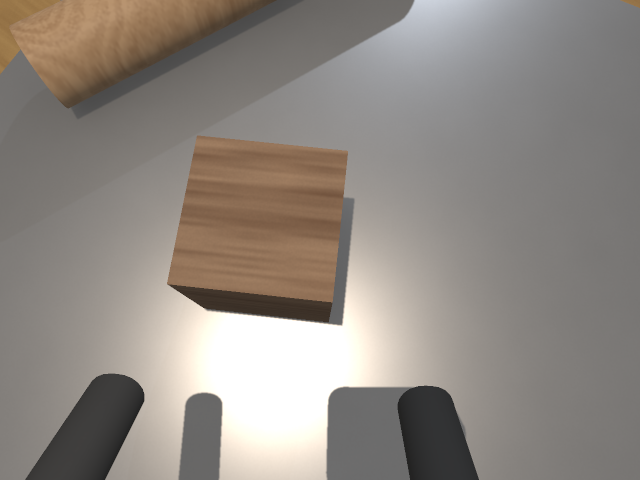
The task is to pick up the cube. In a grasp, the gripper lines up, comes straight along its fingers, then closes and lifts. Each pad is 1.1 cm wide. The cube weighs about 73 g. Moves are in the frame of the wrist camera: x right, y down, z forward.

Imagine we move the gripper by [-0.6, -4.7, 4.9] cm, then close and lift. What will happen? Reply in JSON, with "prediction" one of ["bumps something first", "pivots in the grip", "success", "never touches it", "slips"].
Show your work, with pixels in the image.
Open fingertips: [181, 200] and [353, 207]
Their height above the table: 4.4 cm
Way in: clear.
The fingers overlap it by 1.1 cm from their tips.
Width at the pads: 4.9 cm
Once gripped, the pads press on it about 5° from head-on.
Weight: about 73 g
Center of mass: [268, 237]
The pads can hold that.
Answer: {"prediction": "success"}

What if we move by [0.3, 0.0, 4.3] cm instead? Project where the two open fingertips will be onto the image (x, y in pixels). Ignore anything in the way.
[206, 348] and [385, 354]

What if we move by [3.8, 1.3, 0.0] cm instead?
[314, 450] and [565, 460]

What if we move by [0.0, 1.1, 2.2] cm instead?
[176, 406] and [383, 414]

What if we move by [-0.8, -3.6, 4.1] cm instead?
[167, 232] and [349, 239]
